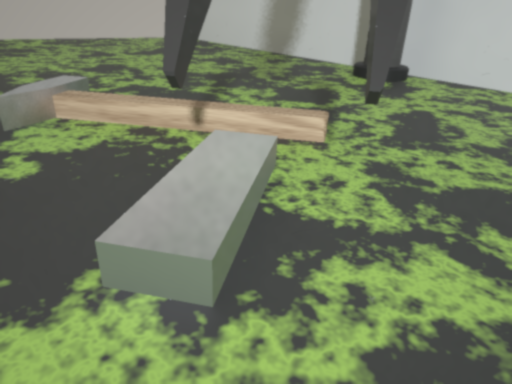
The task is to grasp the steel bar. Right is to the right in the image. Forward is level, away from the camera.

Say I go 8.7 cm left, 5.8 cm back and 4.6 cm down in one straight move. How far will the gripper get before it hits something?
About 8.9 cm
